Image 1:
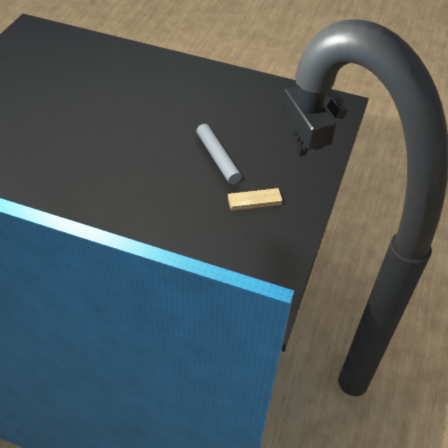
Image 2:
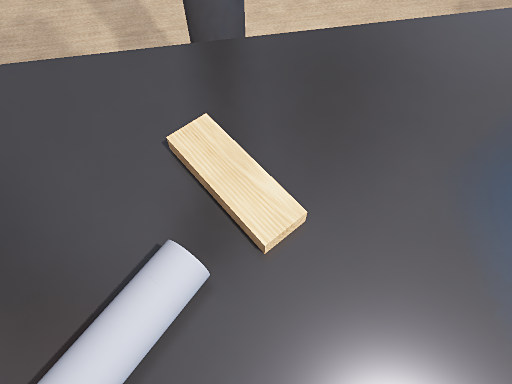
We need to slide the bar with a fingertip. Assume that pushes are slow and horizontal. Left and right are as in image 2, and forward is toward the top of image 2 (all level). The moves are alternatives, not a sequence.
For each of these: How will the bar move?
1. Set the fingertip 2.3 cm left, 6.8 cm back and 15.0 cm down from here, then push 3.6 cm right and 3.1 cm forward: It slides, and turns clockwise by about 25° (seen from above).
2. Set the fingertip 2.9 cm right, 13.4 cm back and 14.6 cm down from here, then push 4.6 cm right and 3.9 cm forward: It slides, and turns counterclockwise by about 35° (seen from above).
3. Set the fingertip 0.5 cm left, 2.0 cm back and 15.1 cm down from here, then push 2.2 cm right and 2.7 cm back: It slides along with almost no turn.
